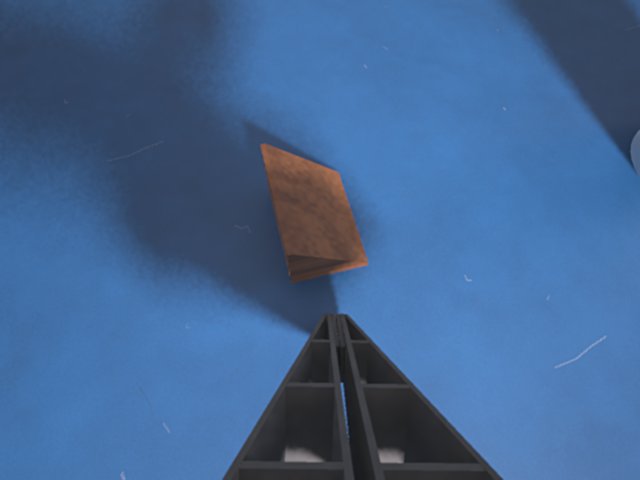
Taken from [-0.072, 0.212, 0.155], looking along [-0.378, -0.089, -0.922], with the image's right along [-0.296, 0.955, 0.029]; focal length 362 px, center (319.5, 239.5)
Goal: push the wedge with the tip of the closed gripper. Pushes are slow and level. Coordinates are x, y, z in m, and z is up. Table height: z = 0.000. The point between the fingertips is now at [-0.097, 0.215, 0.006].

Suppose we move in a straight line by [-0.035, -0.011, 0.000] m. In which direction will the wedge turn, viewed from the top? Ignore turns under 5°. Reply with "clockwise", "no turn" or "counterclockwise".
counterclockwise

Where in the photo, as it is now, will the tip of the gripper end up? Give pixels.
[333, 246]

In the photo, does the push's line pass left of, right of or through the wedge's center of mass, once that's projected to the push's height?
Right of it
